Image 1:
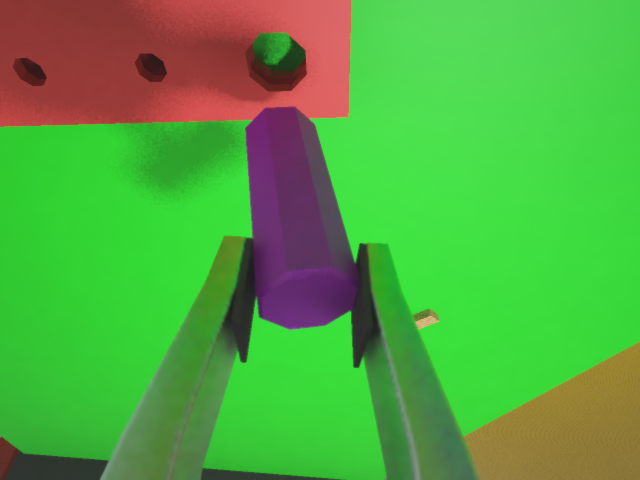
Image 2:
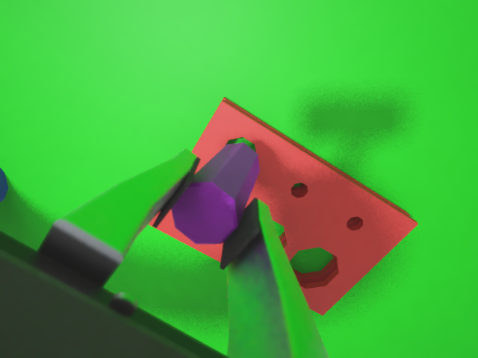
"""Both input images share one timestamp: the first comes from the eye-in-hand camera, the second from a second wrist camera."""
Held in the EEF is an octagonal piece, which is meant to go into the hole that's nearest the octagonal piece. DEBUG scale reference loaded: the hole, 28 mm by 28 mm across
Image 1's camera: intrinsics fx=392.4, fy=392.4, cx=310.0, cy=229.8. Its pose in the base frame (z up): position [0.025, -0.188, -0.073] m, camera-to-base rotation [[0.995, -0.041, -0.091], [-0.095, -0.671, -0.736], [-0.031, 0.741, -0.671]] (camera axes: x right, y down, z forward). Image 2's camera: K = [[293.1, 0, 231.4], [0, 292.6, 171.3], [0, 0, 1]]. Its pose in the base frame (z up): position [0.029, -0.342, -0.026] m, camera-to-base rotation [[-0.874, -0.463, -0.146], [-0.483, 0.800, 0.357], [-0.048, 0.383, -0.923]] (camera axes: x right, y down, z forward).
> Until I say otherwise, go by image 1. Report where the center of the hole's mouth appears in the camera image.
[276, 63]

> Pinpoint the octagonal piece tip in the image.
[280, 136]

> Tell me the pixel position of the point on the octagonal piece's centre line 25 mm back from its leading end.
[287, 175]

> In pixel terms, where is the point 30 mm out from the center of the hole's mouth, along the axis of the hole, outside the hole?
[270, 96]

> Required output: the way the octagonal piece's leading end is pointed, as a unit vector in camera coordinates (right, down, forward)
[-0.15, -0.72, 0.67]

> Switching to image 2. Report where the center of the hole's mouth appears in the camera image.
[239, 154]

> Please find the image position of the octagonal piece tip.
[238, 163]

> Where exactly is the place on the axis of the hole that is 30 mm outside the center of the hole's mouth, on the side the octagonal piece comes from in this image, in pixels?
[238, 167]

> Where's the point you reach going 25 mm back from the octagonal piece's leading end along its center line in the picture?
[230, 174]

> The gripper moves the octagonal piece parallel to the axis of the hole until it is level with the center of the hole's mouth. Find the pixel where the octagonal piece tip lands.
[240, 142]

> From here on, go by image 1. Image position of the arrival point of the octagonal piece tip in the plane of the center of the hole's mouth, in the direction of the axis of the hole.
[288, 80]

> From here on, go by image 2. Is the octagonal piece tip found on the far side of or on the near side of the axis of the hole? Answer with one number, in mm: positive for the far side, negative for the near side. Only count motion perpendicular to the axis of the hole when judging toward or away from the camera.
-9.9

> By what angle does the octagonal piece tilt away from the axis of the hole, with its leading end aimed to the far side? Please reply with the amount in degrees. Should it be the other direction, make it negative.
5

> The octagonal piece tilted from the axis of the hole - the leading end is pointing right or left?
Right

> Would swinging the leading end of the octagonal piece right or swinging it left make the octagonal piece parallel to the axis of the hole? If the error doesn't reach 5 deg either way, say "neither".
Left

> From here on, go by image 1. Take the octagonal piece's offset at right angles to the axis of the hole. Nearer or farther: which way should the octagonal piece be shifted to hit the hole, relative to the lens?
Nearer

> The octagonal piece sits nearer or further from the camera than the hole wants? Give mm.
Further, 7.2 mm.
